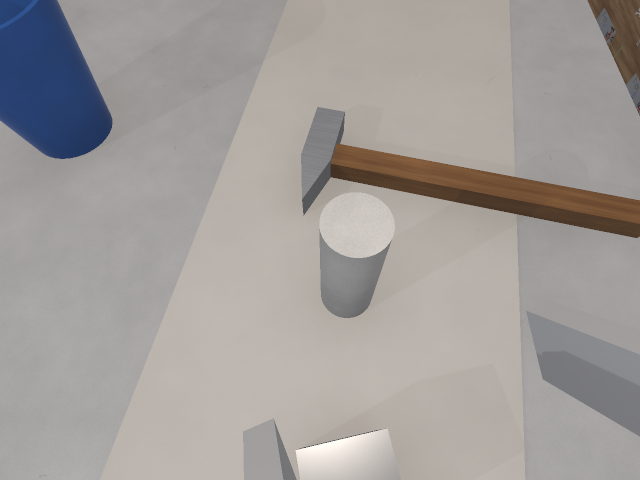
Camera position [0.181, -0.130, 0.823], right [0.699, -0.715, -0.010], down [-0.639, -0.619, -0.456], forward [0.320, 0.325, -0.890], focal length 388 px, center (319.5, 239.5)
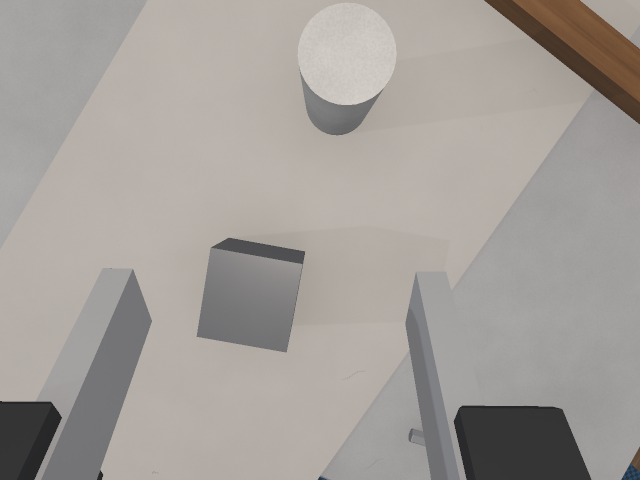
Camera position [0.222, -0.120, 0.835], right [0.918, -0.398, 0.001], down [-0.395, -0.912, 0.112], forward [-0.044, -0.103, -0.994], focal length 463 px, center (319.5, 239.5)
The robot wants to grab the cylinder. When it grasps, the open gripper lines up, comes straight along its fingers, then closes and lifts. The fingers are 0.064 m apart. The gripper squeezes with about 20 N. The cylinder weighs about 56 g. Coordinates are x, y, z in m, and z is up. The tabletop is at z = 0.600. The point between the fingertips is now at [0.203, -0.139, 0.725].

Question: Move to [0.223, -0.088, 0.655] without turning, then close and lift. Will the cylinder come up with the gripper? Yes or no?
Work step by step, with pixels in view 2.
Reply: Open fingertips: [203, 106] and [372, 108]
Their height above the table: 0.055 m
Way in: a finger hits the cylinder at [377, 96].
Answer: No
